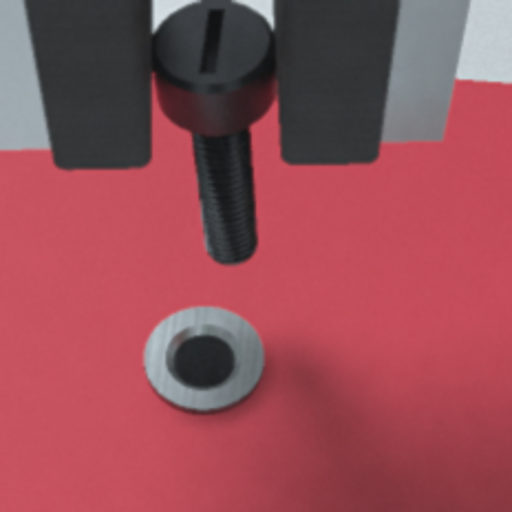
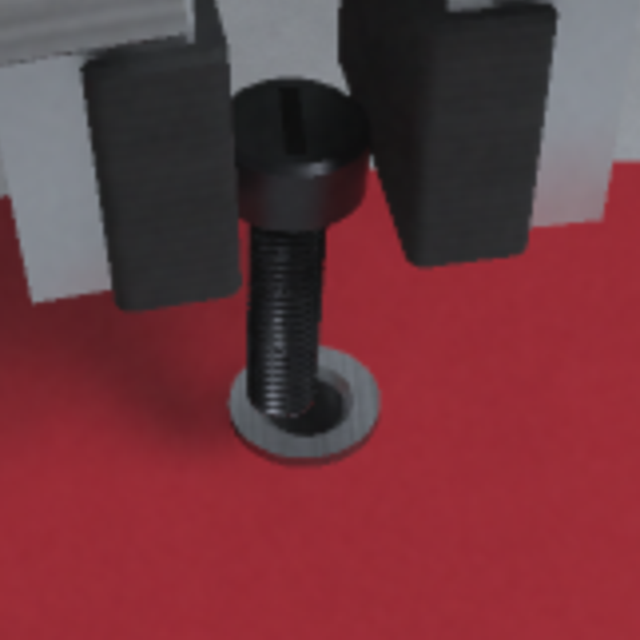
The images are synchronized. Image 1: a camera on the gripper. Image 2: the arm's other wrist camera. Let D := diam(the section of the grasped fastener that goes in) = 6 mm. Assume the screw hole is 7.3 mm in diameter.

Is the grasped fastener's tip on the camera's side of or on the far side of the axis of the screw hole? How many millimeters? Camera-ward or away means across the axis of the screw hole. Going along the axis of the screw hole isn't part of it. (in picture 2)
camera's side, 8 mm

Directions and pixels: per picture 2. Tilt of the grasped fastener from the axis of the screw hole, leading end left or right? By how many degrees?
left, 3.2 deg

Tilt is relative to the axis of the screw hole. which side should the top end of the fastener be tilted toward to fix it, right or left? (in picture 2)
left
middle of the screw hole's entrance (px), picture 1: [204, 356]
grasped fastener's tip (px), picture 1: [231, 245]
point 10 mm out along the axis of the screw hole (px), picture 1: [202, 307]
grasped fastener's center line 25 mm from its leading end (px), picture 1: [215, 78]
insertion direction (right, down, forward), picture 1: [0.01, 0.41, 0.91]
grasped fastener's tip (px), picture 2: [281, 393]
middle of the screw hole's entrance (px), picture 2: [304, 399]
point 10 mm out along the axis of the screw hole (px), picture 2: [302, 325]
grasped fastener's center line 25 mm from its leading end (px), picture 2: [290, 167]
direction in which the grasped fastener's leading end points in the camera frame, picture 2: [-0.04, 0.49, 0.87]
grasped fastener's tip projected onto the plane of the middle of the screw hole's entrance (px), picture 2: [284, 470]
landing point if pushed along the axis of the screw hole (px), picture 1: [232, 299]
